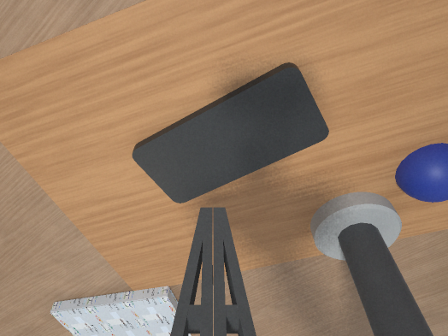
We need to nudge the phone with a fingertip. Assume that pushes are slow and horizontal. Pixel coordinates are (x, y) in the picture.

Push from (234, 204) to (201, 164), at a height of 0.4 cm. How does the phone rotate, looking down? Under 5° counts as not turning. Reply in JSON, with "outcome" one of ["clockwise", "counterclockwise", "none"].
{"outcome": "clockwise"}
